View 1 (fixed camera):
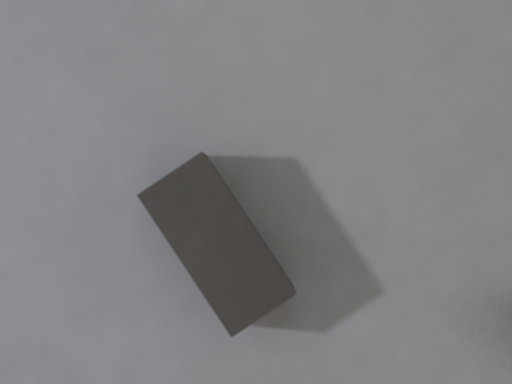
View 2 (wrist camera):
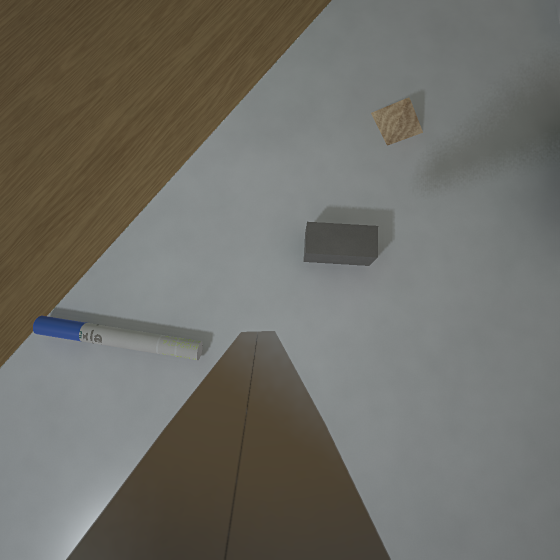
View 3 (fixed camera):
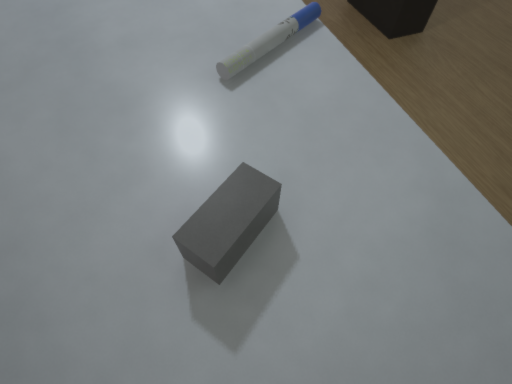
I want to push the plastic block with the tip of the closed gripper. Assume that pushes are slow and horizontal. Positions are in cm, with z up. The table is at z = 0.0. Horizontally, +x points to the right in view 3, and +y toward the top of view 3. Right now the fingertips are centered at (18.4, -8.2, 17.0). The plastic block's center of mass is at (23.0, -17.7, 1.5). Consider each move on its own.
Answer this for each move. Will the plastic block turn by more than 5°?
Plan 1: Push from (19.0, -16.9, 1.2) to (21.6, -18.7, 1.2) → Yes.
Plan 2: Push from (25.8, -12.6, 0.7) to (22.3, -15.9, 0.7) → Yes.
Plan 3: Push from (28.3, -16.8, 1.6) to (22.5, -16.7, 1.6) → Yes.
